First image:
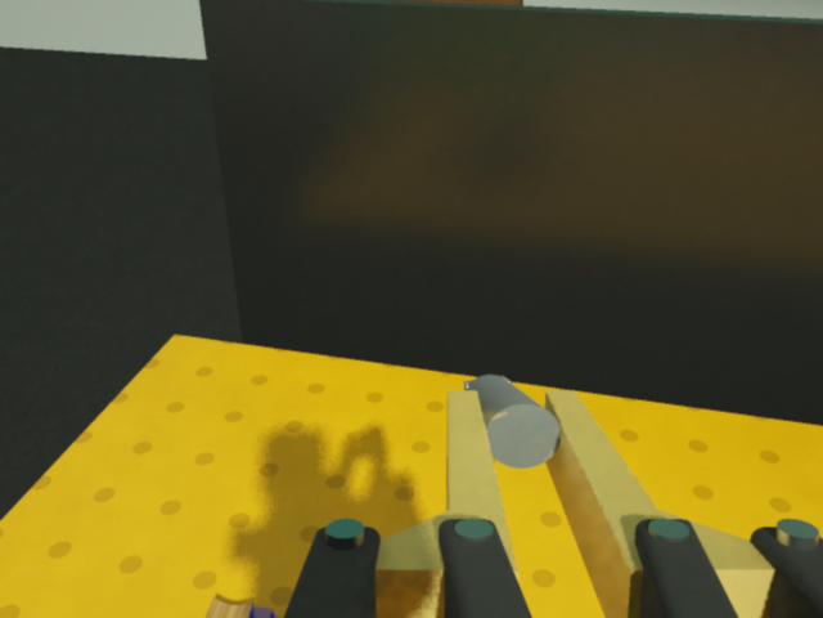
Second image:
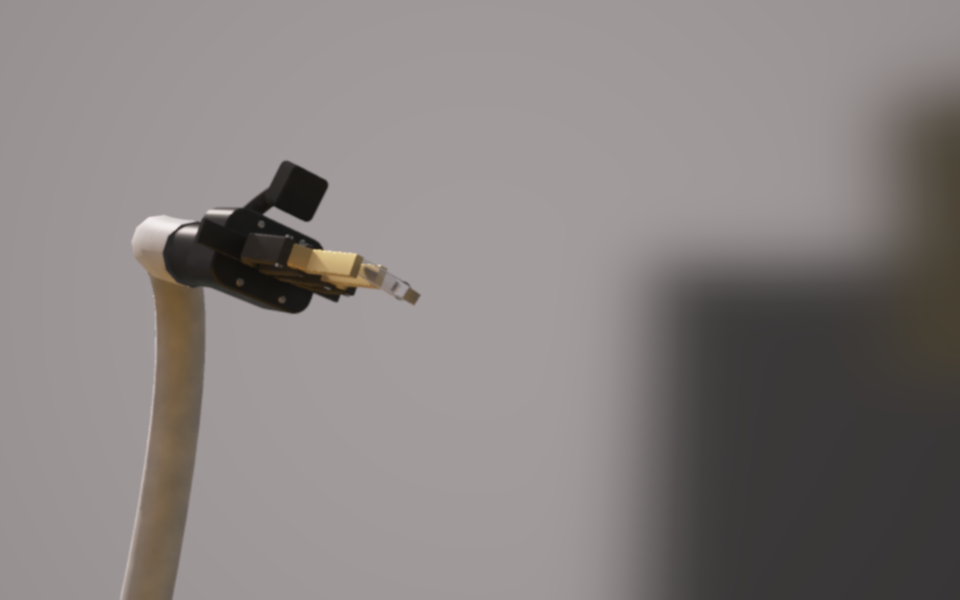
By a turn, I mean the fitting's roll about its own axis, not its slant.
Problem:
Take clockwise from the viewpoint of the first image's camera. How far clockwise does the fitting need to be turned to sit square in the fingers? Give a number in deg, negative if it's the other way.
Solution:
7
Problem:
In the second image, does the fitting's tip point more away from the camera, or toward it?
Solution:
Toward
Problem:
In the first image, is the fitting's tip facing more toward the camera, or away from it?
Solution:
Away
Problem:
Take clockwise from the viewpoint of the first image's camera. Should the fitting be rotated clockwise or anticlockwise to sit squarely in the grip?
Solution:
Clockwise
